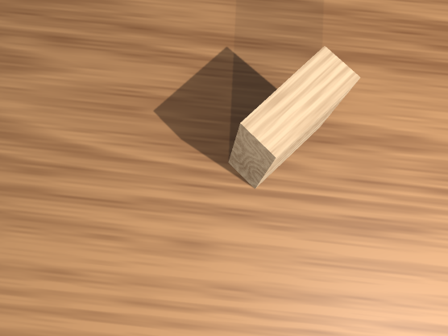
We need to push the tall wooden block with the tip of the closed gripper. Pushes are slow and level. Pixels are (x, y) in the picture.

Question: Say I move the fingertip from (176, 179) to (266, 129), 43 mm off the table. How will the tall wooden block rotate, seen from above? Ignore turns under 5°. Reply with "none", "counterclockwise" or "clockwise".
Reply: none
